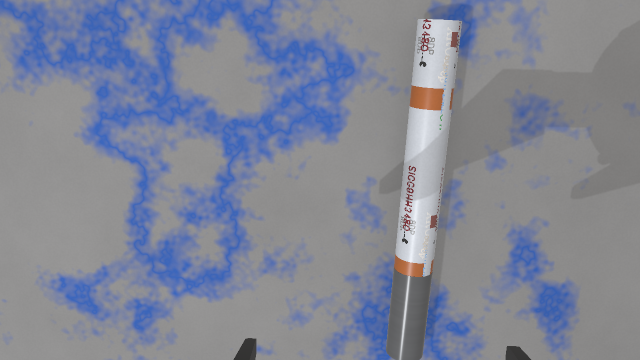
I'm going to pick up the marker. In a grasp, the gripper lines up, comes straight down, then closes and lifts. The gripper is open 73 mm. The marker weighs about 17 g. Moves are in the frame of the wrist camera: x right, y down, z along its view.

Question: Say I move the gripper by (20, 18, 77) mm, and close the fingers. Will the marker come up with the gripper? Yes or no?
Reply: Yes

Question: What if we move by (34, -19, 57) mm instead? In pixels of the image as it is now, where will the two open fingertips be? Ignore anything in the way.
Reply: (359, 254) and (542, 259)

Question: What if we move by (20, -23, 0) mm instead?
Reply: (326, 266) and (576, 273)

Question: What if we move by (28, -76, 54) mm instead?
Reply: (344, 110) and (529, 114)

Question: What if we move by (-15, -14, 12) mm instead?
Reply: (215, 287) and (446, 294)

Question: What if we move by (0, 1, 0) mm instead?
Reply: (256, 348) and (506, 356)
